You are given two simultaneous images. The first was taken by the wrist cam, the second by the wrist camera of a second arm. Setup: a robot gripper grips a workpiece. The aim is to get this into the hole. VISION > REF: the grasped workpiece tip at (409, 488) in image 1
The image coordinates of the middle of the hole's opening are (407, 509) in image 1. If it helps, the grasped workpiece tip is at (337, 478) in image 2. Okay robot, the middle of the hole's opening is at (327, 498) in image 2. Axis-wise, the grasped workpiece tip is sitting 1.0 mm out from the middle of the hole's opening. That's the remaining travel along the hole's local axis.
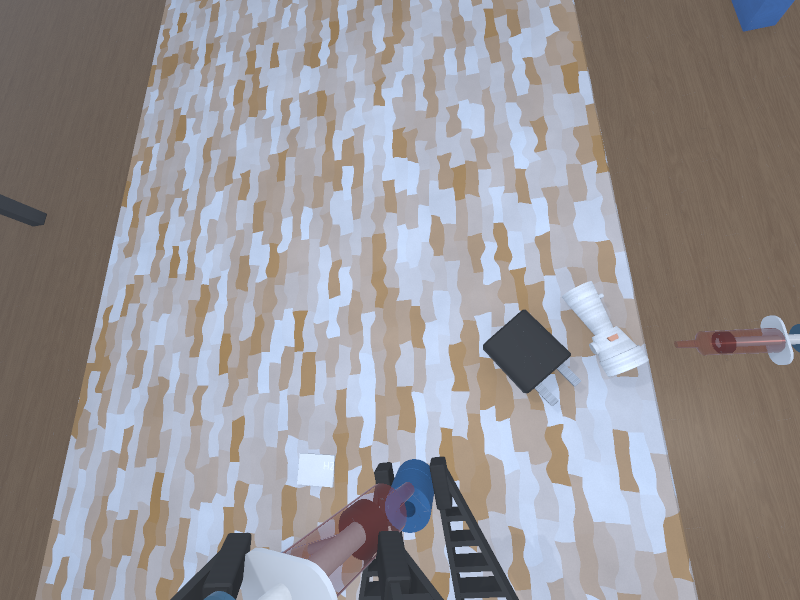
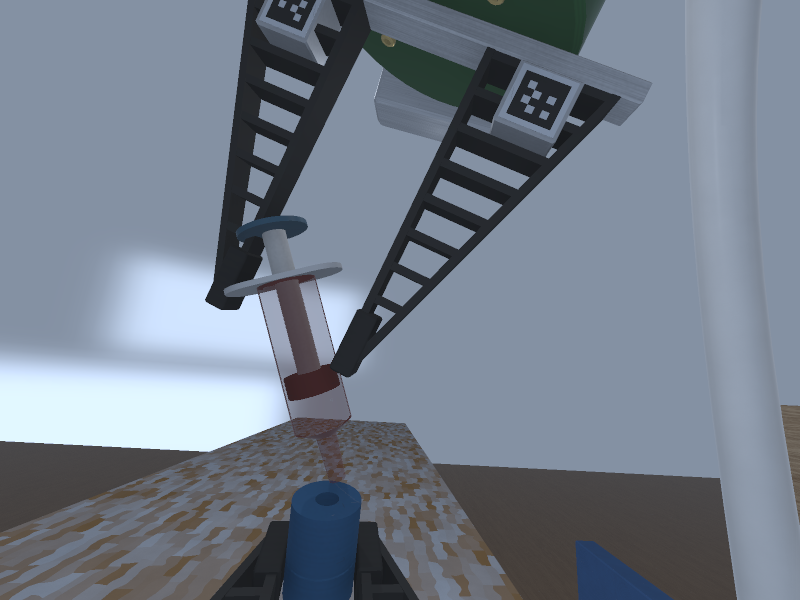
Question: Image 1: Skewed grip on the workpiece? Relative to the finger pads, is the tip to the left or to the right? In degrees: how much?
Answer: 41 degrees right

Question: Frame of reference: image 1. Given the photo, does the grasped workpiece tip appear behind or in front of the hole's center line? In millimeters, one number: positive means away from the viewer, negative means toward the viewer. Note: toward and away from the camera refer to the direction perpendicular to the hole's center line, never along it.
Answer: -8.4

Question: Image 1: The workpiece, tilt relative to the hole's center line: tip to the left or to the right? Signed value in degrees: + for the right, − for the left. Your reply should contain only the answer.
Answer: 20

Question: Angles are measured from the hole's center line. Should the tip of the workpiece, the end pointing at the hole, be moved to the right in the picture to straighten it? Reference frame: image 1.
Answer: No

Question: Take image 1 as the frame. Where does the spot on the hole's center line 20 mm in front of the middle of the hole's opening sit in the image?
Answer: (397, 544)

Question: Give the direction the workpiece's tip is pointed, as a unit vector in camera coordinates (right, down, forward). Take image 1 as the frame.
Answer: [0.52, 0.03, 0.85]

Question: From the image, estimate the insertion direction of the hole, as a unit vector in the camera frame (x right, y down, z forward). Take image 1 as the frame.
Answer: [0.18, 0.01, 0.98]

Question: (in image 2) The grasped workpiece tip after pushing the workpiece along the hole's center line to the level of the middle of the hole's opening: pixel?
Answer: (337, 482)

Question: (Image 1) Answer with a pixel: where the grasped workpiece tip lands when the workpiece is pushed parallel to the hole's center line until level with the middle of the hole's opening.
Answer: (409, 487)
